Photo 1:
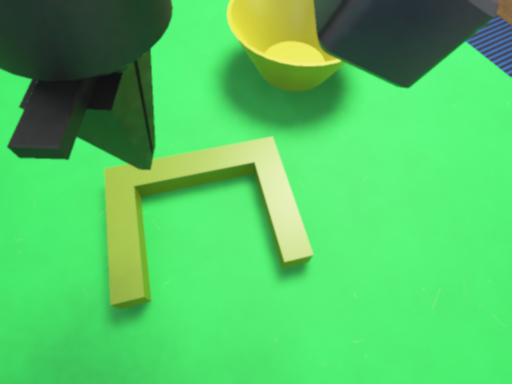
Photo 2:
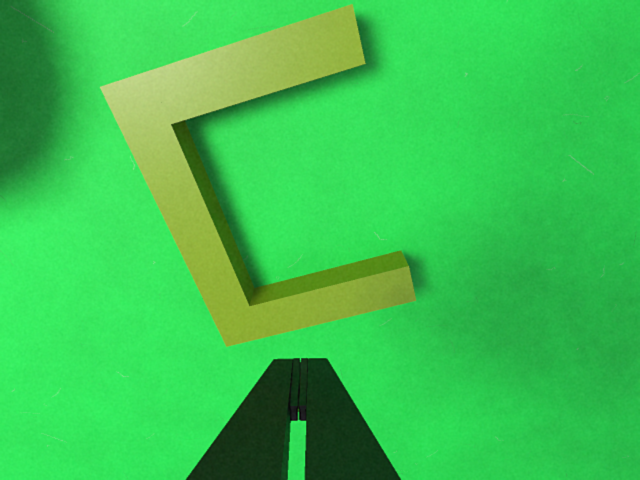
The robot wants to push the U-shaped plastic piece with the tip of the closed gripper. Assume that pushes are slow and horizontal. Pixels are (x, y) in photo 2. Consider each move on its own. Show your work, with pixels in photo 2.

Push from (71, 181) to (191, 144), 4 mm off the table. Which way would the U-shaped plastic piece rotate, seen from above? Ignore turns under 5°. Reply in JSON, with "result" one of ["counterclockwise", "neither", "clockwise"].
Center of mass: (253, 208)
Looking along the push, its line passes 39 mm left of the center of mass.
Pushing on the left turns it clockwise.
Answer: {"result": "clockwise"}

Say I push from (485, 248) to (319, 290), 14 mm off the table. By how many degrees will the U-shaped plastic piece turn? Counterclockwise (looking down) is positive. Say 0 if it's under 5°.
Center of mass: (253, 208)
Looking along the push, its line passes 55 mm left of the center of mass.
Pushing on the left turns it clockwise.
Answer: -23

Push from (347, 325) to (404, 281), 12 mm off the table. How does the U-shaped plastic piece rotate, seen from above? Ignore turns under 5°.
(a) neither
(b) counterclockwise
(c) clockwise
Center of mass: (253, 208)
Looking along the push, its line passes 89 mm right of the center of mass.
Pushing on the right turns it counterclockwise.
Answer: b
